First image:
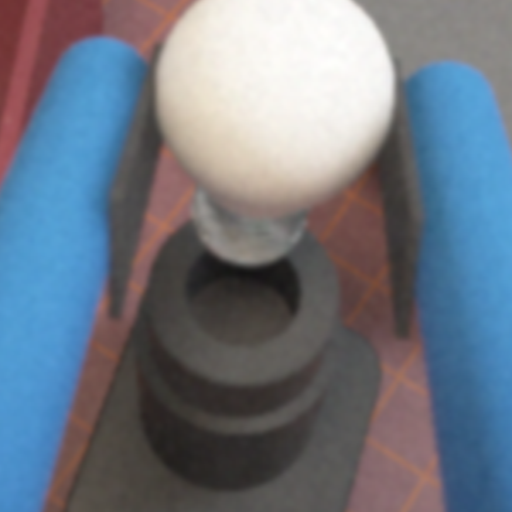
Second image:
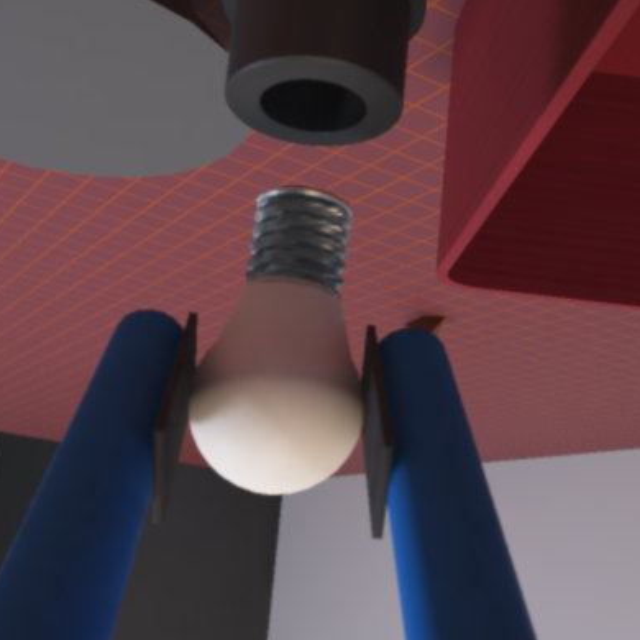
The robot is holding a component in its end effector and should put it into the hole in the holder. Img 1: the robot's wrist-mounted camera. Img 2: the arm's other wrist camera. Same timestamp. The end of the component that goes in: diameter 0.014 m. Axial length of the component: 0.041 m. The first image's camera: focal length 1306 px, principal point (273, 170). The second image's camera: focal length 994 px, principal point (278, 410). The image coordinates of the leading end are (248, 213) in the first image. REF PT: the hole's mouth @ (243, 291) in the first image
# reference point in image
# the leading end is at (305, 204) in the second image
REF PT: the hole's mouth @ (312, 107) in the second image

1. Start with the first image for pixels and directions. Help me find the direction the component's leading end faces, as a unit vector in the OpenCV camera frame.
[-0.11, 0.44, 0.89]
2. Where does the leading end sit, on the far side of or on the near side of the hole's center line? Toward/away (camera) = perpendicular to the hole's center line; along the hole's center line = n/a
far side
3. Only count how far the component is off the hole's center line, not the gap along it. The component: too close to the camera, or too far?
Too far
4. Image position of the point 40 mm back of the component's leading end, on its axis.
(286, 36)
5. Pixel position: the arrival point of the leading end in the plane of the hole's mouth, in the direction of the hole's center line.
(243, 252)
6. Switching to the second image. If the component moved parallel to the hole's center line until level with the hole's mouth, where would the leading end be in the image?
(313, 125)
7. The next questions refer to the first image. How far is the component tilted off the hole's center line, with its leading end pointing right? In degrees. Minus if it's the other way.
-2
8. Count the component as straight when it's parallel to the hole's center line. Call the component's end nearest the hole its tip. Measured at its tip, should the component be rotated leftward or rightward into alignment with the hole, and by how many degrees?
Rightward, 2°
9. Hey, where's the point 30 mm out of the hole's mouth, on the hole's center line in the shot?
(256, 189)
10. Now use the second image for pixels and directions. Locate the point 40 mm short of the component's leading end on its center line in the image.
(264, 483)
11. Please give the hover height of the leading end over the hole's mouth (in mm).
12.1 mm
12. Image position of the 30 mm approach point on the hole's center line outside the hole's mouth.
(291, 315)
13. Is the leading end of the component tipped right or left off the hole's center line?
right
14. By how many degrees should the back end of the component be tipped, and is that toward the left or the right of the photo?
2°, toward the right.
